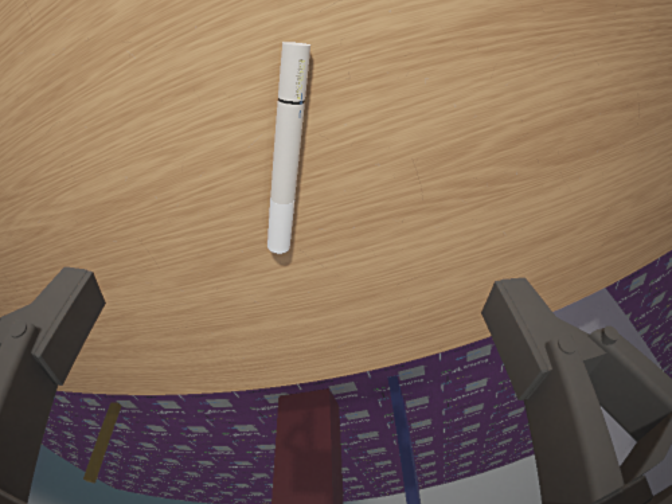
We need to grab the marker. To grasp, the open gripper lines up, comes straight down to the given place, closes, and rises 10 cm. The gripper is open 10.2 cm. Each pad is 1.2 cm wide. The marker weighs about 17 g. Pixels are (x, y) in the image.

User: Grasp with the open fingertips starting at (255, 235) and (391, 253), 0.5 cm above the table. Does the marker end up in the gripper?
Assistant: Yes.
